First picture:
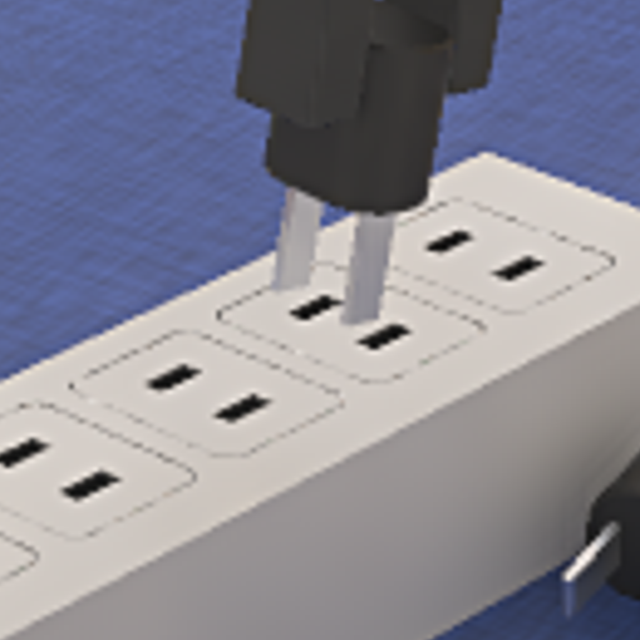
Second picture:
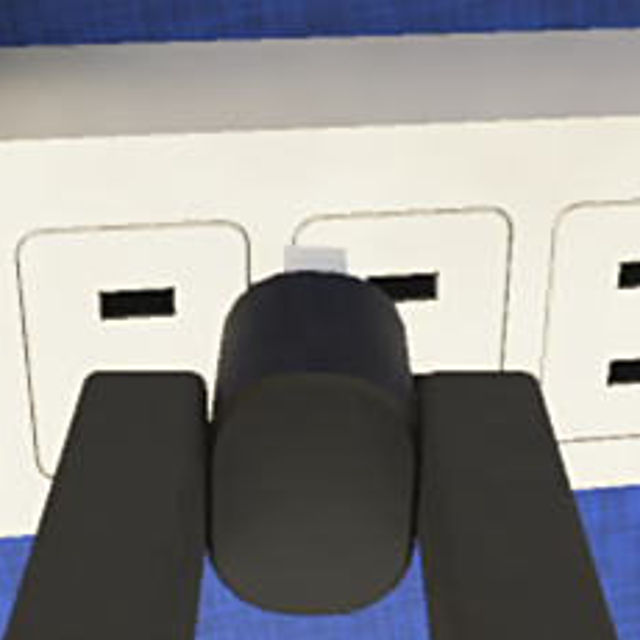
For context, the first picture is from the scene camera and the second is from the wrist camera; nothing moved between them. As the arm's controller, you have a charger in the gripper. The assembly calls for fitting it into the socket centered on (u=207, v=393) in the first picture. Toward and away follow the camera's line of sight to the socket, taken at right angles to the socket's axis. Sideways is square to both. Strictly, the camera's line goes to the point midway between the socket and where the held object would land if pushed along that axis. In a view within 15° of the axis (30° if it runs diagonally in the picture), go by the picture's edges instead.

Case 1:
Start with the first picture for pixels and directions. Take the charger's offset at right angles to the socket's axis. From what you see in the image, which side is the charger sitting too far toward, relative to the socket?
The right
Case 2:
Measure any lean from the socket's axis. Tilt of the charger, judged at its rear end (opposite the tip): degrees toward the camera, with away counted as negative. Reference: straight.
-5°
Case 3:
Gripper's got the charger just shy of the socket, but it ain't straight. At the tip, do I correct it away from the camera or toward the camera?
Away
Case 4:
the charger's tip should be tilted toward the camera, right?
no
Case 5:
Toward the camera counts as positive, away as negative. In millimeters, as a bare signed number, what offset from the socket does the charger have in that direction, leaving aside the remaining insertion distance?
-2.6
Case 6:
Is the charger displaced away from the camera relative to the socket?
Yes
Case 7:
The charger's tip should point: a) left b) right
b
